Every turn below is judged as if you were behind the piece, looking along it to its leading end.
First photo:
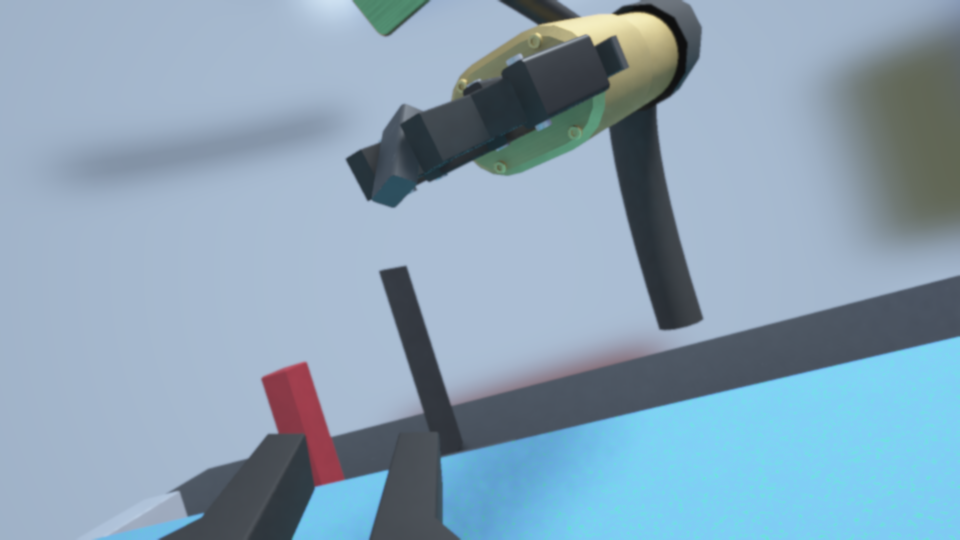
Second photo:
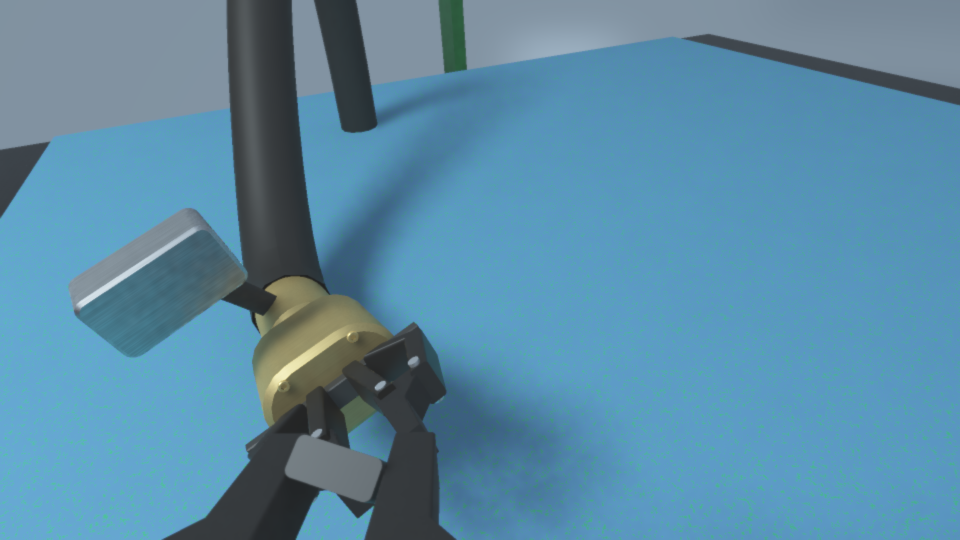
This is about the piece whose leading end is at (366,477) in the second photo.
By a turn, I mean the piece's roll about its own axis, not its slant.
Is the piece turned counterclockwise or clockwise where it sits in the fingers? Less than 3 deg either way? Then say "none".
Clockwise
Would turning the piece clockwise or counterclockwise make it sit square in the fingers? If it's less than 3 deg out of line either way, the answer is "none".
Counterclockwise
